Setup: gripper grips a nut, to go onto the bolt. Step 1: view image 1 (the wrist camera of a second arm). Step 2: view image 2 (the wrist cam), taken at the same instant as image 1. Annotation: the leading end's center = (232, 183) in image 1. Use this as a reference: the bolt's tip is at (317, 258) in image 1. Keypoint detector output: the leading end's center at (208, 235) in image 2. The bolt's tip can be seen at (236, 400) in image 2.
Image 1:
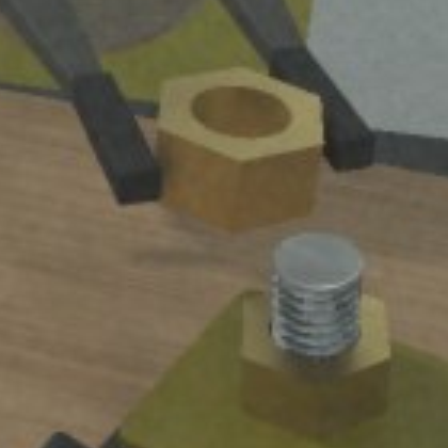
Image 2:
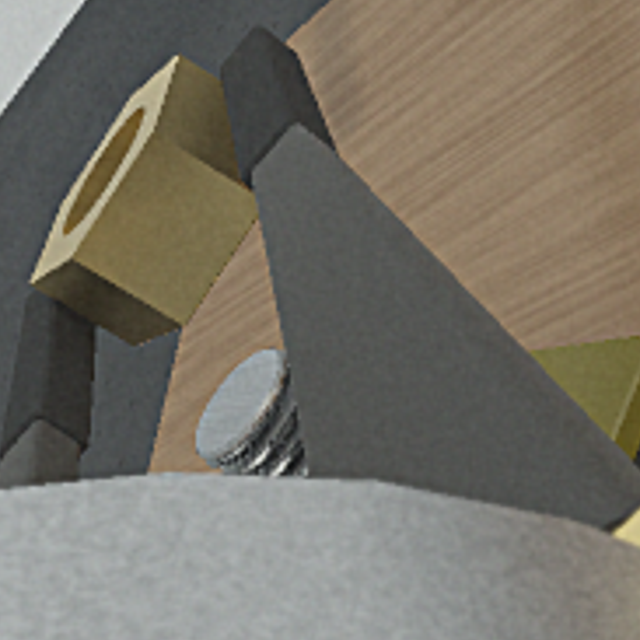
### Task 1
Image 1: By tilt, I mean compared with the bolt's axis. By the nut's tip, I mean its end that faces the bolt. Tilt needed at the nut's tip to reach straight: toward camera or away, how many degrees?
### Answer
Away, 3°
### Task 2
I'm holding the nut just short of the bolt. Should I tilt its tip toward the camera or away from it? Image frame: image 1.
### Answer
Away from the camera.
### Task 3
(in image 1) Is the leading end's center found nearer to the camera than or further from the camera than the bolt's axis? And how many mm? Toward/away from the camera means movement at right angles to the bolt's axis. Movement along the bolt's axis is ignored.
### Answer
2.6 mm nearer
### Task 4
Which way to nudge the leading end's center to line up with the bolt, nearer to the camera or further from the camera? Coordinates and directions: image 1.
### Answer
Further
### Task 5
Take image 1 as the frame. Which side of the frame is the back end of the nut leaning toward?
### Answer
Right
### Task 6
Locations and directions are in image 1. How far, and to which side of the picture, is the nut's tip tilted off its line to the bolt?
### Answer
6° to the left
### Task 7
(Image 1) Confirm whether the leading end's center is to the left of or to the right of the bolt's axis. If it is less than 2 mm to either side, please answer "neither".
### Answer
Left
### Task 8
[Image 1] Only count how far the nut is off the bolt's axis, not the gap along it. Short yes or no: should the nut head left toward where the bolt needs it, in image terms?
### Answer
No
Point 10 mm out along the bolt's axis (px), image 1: (319, 221)
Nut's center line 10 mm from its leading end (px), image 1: (237, 141)
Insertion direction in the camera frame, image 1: [-0.01, 0.81, 0.59]
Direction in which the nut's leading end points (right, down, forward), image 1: [-0.12, 0.83, 0.54]
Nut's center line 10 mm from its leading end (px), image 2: (147, 197)
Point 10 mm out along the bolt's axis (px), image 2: (184, 359)
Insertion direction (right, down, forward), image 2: [0.76, 0.62, 0.19]
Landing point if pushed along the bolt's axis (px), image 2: (323, 328)
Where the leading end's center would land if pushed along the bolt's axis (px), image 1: (232, 264)
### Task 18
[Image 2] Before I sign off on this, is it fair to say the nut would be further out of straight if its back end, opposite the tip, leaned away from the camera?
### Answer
Yes
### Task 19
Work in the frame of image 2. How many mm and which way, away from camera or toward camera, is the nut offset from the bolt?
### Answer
9.4 mm toward the camera.
